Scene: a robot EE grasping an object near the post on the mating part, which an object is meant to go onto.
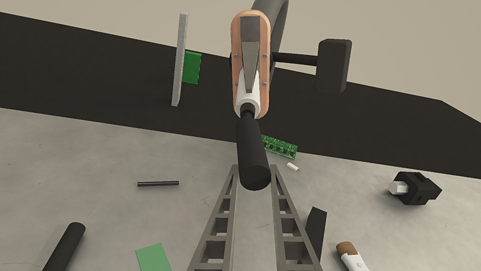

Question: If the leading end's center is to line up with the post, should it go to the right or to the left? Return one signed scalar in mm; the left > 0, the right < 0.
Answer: 0.0
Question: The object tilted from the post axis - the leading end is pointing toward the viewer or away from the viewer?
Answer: Away
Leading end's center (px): [246, 127]
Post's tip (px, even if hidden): [247, 120]
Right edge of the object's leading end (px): [258, 127]
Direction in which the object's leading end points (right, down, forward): [-0.07, -0.49, 0.87]
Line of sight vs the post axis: 29°
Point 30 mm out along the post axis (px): [246, 143]
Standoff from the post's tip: 8.5 mm
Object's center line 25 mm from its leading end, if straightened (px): [246, 147]
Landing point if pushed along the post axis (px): [247, 121]
